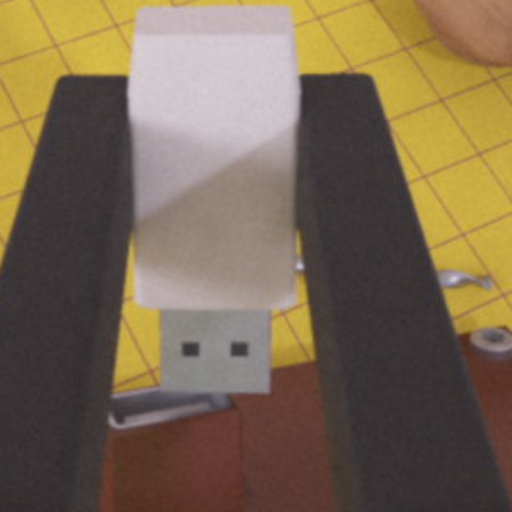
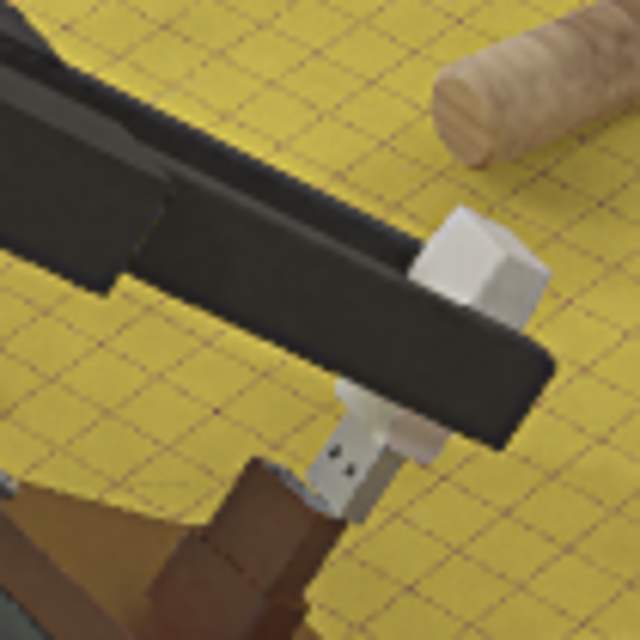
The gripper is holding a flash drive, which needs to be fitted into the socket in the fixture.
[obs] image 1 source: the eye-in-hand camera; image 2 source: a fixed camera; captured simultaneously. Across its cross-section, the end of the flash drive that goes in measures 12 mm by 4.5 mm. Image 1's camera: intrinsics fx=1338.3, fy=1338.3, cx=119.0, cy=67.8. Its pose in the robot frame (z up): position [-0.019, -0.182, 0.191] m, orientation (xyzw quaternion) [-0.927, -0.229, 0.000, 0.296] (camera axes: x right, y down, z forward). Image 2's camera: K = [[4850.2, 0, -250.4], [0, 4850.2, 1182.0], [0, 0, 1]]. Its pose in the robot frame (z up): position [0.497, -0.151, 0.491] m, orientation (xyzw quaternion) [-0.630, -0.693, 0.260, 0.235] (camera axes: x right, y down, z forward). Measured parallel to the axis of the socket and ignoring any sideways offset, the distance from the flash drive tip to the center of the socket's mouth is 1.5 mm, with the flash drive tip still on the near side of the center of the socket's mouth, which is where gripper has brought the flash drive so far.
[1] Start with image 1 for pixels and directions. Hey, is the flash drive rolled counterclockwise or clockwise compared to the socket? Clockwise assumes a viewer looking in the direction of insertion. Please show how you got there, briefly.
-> Across its leading end, its midline runs from [161, 382] to [269, 383]
Matched to the socket, that would run from [163, 392] to [265, 373]
So it's rolled about 19° clockwise
=> Clockwise

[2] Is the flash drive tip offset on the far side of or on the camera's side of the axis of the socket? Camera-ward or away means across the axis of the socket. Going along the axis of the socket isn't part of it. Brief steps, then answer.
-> Image 1: leading end at [215, 382], socket at [165, 402]
Image 2: leading end at [332, 502], socket at [301, 488]
Let g be the gap along the axis, d the offset away from image 1's camera, and s the offset to the right in image 1
s ≈ 5.5 mm
In image 1 it looks 2.1 mm out along the axis: 0.82 g + 0.57 d - 0.01 s = 2.1
In image 2 it looks 4.5 mm across the axis (right is positive): 0.8 d + 0.6 s = 4.5
Solving: g = 1.6 mm, d = 1.5 mm
=> Far side

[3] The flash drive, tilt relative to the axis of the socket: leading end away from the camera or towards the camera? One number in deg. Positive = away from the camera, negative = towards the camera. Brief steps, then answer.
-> If it were straight, the flash drive would be seen about 56° from end-on
It's seen about 56° from end-on
Its back end leans 56 - 56 = 0°
=> 0

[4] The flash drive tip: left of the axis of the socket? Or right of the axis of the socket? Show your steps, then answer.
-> Leading end at [215, 382], socket at [165, 402]
Gap along the axis ≈ 1.5 mm
Pushed straight in, it lands at [215, 394]
Its miss has a component of 49.7 px right
Scale that way ≈ 9.04 px/mm
Offset = 49.7 / 9.04 = 5.5 mm
=> Right
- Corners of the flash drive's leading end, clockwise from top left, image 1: [161, 370], [268, 371], [270, 395], [160, 393]
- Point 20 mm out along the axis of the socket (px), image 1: [162, 240]
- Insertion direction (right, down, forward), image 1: [0.03, 0.94, 0.35]
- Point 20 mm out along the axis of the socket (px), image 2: [381, 367]
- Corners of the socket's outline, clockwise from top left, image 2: [262, 460], [284, 466], [340, 517], [318, 511]
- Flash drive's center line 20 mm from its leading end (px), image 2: [413, 380]
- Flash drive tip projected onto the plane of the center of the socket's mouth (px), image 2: [326, 511]
